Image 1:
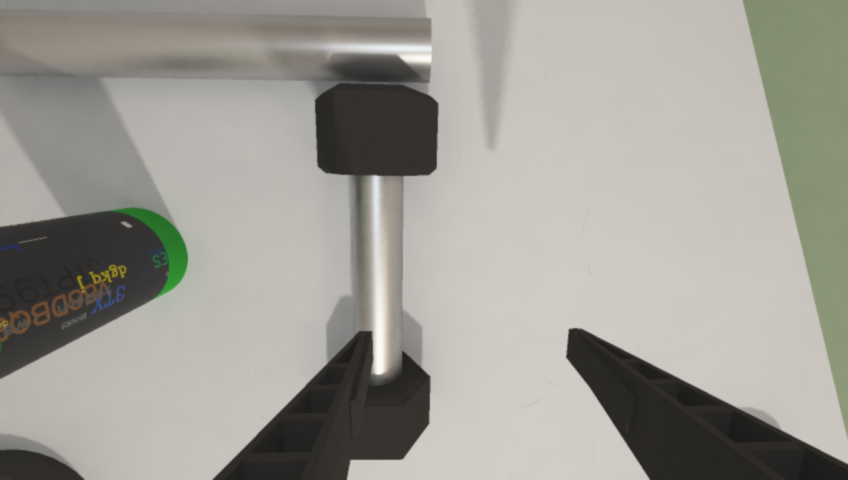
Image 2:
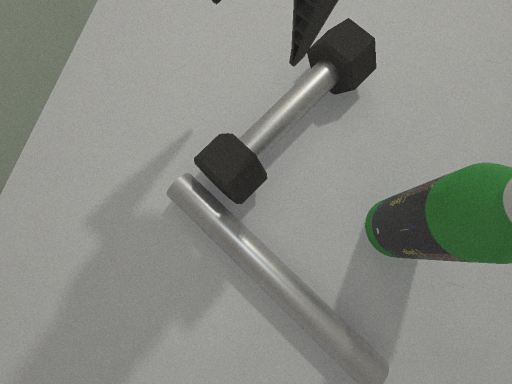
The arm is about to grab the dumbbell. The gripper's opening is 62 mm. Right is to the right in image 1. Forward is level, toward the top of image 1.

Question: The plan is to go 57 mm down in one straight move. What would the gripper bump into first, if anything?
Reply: The dumbbell
